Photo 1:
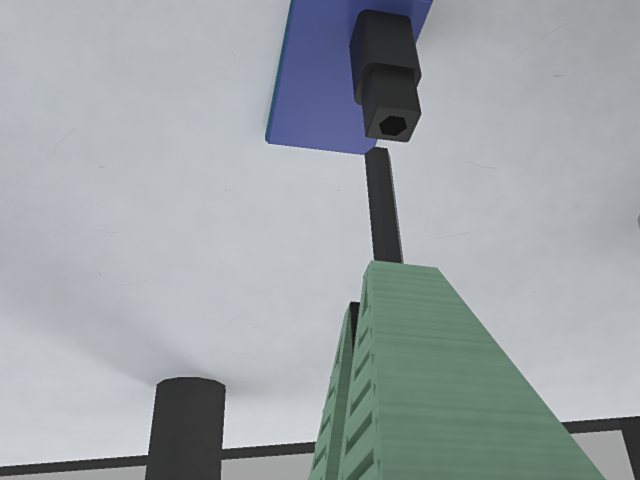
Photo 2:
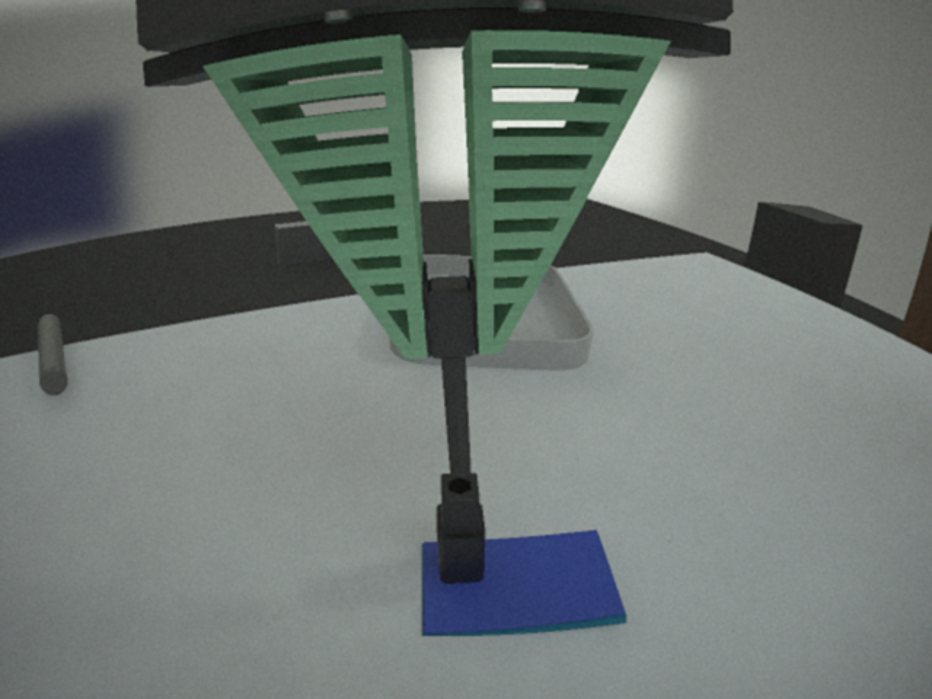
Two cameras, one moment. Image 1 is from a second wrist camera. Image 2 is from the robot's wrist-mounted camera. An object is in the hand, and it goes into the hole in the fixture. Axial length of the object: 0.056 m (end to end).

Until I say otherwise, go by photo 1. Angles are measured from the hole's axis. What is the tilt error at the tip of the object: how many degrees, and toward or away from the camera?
2.5° away from the camera
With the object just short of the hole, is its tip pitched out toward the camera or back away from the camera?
Back away from the camera
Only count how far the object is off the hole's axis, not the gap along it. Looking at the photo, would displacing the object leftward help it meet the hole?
No
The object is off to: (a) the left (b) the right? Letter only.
a
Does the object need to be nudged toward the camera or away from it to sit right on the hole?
Away from it
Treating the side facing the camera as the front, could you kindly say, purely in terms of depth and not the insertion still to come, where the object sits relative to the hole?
In front of it
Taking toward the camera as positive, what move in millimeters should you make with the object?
-2.0 mm
